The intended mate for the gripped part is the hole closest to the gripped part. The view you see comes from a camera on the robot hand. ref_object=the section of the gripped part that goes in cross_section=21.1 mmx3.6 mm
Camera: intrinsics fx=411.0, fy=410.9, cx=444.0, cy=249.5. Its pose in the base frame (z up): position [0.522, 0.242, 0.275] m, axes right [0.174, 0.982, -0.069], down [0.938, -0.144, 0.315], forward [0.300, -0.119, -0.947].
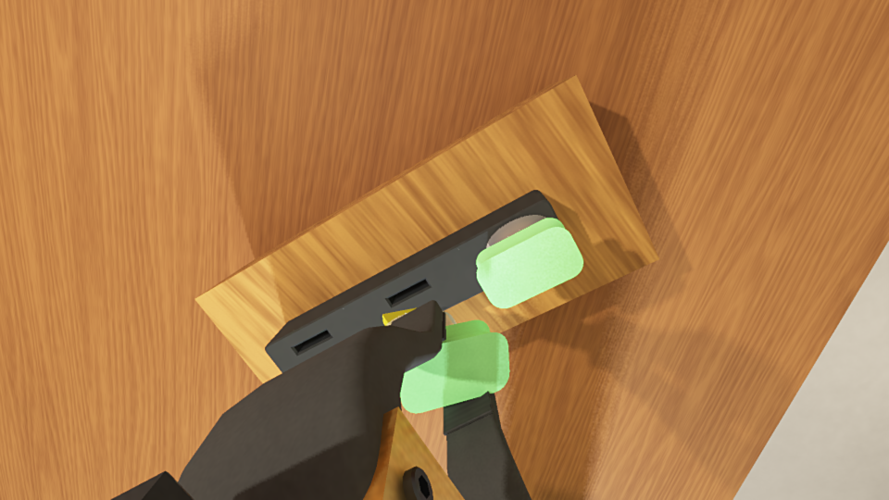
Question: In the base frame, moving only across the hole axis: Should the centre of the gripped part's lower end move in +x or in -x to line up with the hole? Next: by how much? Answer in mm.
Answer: -x, 3.1 mm
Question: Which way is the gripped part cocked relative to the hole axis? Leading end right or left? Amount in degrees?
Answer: Left, 19°
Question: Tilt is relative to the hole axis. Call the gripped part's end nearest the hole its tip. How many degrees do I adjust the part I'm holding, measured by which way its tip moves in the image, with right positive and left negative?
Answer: 19°
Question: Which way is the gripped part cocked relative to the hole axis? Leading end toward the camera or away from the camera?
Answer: Away
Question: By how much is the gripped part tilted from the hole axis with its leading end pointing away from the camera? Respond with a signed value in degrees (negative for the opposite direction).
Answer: 17
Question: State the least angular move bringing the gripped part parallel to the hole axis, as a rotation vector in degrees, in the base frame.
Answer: [25, 5, 0]
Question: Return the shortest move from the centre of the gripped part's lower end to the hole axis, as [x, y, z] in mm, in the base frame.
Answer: [-3.1, -0.6, 0.0]
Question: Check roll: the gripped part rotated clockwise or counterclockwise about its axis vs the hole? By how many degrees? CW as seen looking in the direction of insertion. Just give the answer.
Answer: Clockwise, 27°
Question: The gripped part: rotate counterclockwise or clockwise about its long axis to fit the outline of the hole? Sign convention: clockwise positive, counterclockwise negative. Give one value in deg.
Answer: -27
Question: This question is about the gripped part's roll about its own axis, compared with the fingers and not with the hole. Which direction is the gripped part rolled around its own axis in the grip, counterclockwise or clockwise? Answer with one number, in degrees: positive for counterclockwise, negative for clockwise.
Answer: -26
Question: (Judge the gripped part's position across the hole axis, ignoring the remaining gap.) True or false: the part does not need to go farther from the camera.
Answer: True
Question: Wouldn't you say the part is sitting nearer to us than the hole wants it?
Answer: No
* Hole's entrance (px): (408, 292)
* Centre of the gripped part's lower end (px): (405, 313)
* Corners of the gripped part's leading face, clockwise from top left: (383, 314), (426, 305), (427, 313), (383, 321)
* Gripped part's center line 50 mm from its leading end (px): (443, 356)
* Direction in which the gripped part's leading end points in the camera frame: [-0.34, -0.15, 0.93]
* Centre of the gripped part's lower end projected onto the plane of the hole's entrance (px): (410, 298)
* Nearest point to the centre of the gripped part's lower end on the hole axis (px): (402, 307)
